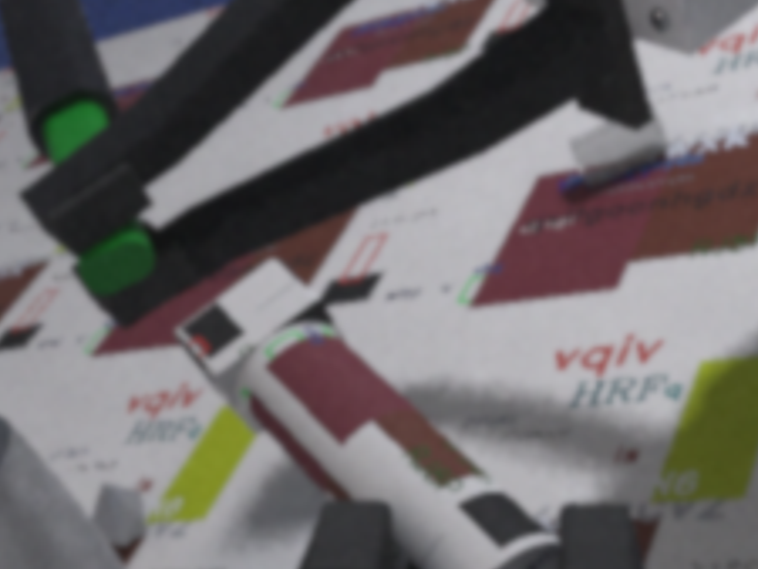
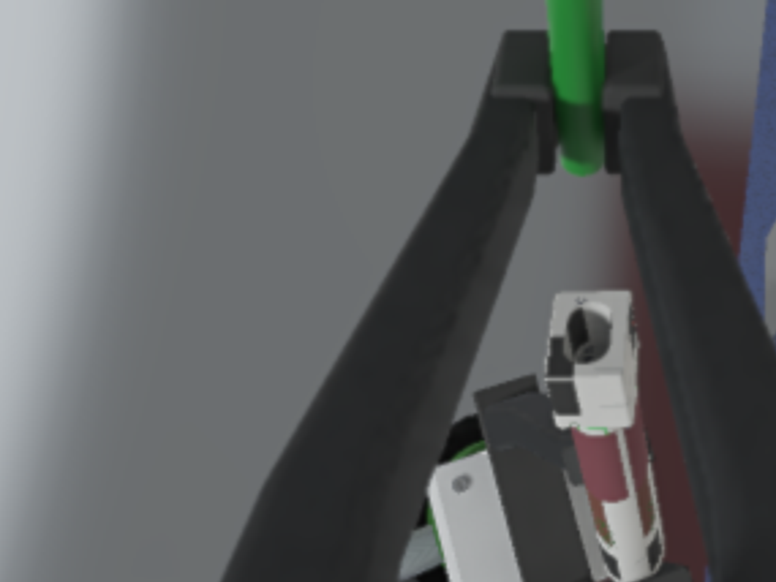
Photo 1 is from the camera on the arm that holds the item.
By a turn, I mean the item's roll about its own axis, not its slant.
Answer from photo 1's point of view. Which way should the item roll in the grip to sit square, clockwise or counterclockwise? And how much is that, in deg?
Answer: clockwise, 20 deg
